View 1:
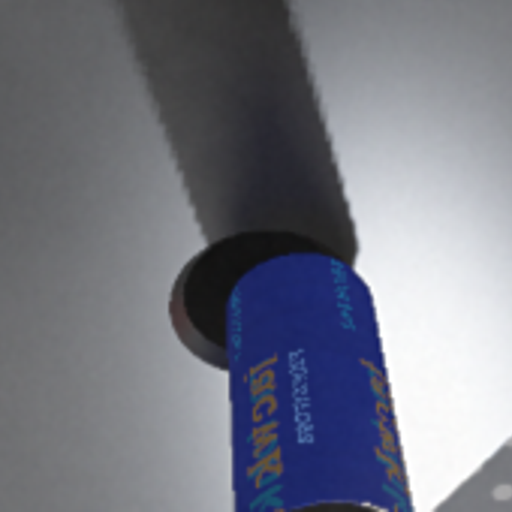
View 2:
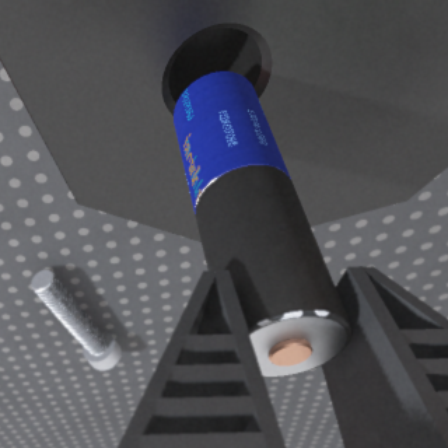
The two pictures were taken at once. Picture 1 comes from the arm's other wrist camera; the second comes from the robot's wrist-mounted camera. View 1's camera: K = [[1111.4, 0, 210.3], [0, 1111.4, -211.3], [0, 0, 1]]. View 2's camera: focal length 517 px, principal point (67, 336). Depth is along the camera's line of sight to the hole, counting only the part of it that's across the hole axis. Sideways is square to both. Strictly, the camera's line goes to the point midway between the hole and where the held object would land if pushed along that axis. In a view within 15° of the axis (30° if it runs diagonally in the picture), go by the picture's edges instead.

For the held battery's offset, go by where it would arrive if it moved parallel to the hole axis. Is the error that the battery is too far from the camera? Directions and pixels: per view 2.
Yes

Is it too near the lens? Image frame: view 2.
No

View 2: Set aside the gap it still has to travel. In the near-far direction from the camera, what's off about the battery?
It's too far from the camera.

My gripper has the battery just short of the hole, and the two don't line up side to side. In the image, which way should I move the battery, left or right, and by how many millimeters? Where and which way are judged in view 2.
Right, 2.0 mm

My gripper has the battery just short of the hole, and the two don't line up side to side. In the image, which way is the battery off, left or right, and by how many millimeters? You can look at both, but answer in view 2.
Left, 2.0 mm

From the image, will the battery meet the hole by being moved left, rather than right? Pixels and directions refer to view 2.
No
